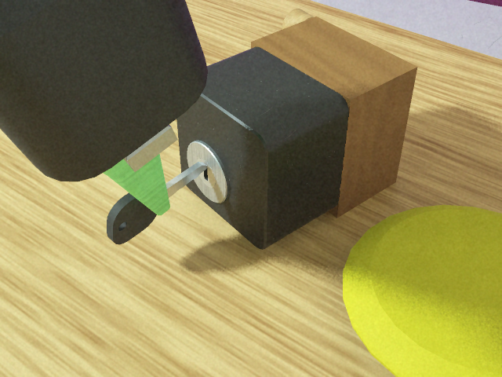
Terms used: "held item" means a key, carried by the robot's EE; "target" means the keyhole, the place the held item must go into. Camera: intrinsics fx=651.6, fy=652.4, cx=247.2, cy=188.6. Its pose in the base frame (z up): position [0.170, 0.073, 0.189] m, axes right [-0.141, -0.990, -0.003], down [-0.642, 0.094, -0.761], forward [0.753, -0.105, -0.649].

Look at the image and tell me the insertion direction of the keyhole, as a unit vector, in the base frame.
[0.52, -0.86, 0.00]
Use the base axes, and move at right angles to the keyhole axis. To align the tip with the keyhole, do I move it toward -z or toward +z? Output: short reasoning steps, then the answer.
Move toward the bottom of the picture ≈ 2.9 mm, along [-0.60, -0.36, -0.72]
Move away from the viewer ≈ 2.8 mm, along [0.62, 0.37, -0.69]
z: 2.9 × -0.72 + 2.8 × -0.69 = -4.0 mm
Final answer: -z
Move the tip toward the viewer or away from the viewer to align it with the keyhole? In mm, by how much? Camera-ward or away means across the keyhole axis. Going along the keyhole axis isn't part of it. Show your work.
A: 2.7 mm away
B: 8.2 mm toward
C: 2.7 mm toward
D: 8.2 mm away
Tip at (204, 165), keyhole at (205, 173)
Gap along the axis ≈ 0.4 mm
Pushed straight in, it lands at (205, 165)
Its miss has a component of 3.0 px toward the viewer
Scale that way ≈ 1.1 px/mm
Offset = 3.0 / 1.1 = 2.7 mm
Final answer: A
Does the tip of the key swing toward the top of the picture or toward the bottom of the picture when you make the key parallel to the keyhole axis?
Down
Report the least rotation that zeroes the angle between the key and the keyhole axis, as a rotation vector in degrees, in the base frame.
[1, 0, -9]
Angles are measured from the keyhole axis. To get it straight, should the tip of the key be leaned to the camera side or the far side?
Lean it 6° to the camera side.
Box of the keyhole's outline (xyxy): [203, 164, 208, 181]
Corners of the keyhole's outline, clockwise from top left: (203, 164), (207, 167), (208, 181), (204, 178)
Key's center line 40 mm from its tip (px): (127, 218)
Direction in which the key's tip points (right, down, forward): [0.66, -0.50, 0.56]
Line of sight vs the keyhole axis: 64°
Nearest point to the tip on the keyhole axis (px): (205, 173)
